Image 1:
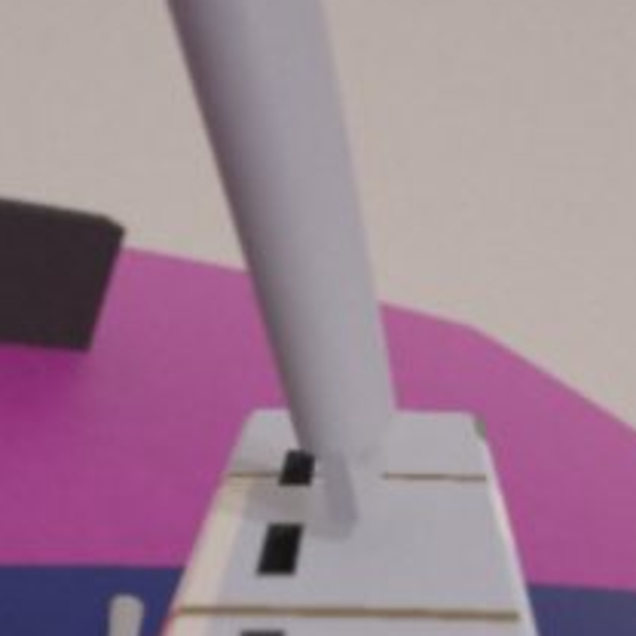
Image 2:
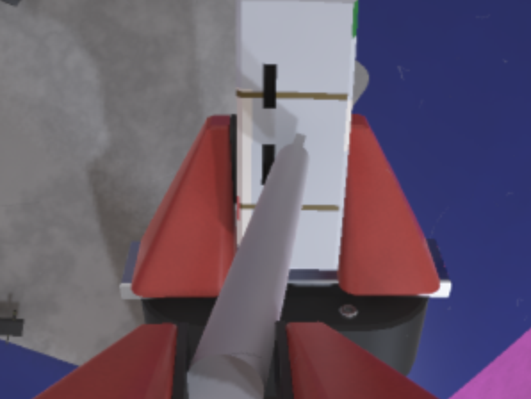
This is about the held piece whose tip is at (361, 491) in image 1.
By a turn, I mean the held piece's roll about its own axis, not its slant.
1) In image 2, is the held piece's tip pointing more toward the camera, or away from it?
away
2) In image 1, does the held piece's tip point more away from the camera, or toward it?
away
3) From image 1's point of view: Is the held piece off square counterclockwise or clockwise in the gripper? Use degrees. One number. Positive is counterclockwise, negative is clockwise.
-12
